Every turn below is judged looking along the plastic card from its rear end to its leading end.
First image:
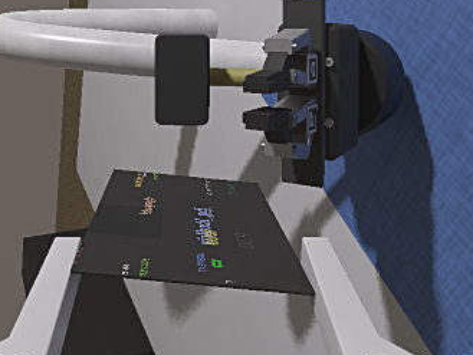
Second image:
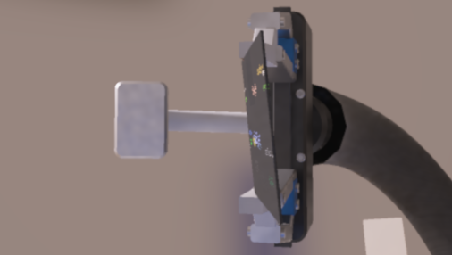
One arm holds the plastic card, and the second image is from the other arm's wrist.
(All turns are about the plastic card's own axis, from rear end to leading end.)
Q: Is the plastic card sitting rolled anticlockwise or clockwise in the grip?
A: clockwise

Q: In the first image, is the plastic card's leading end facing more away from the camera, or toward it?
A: away
